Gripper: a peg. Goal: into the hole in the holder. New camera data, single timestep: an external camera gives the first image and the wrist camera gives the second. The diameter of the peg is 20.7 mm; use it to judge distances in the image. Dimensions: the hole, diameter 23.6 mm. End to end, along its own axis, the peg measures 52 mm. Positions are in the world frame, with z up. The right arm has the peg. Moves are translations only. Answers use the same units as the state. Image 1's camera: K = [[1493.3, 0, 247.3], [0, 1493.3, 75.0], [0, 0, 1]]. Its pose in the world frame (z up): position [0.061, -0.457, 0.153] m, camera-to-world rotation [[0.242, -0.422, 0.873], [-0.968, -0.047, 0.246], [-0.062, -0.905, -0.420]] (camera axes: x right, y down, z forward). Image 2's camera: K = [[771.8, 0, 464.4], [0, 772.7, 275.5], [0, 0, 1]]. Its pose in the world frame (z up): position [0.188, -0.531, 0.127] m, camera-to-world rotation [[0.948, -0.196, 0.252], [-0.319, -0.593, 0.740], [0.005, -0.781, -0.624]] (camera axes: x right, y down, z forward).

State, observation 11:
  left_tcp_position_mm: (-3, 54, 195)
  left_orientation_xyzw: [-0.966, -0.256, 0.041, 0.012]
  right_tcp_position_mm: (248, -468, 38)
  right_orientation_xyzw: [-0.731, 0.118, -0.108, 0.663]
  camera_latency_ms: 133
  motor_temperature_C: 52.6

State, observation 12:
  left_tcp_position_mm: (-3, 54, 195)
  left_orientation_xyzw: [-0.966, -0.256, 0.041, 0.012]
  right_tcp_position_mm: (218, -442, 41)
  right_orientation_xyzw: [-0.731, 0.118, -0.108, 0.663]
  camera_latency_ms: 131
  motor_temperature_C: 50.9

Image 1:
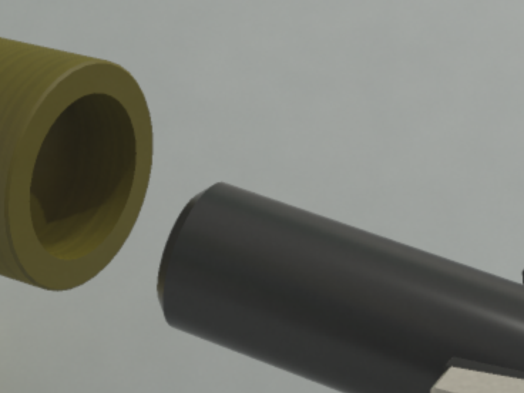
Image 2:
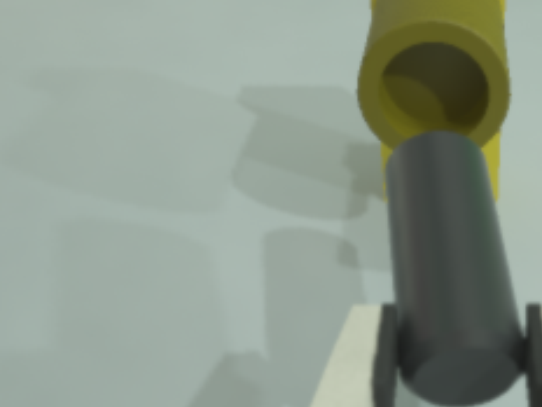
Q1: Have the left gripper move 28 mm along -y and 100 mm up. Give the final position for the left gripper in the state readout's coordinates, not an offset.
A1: (-3, 26, 295)
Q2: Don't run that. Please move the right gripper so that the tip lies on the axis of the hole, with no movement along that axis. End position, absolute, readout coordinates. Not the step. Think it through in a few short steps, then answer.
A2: Now at (218, -442, 41)
Move by (0, 0, 8)
x: 218 + 0 = 218
y: -442 + 0 = -442
z: 41 + 8 = 49
So: (218, -442, 49)
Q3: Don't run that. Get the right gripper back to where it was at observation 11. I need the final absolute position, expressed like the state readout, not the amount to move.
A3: (248, -468, 38)
